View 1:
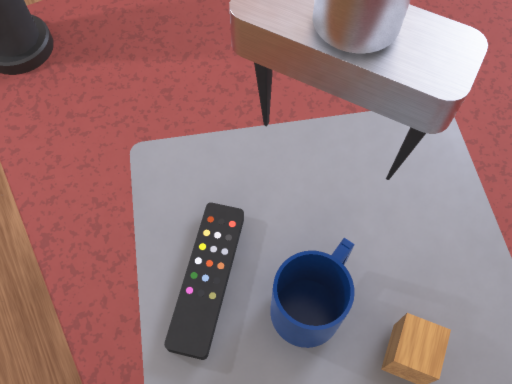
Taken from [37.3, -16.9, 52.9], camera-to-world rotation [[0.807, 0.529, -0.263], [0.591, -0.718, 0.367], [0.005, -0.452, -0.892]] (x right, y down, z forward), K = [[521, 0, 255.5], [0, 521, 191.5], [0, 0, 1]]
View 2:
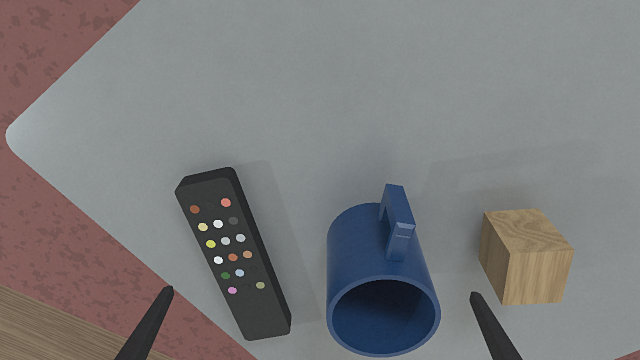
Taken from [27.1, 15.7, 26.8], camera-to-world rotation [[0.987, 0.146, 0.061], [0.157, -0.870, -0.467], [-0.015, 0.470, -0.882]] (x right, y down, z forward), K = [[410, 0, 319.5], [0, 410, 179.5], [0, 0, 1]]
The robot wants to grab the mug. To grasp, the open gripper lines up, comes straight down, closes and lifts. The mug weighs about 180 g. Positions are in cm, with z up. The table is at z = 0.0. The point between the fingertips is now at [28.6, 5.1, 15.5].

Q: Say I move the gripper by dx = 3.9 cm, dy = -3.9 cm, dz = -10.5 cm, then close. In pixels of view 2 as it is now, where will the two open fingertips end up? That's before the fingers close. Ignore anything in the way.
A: [288, 227] and [458, 230]

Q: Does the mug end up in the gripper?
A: Yes

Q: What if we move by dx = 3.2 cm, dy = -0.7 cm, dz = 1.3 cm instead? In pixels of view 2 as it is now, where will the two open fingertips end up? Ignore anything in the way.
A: [252, 342] and [563, 349]

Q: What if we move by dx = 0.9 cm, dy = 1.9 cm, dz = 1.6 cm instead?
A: [185, 282] and [534, 289]
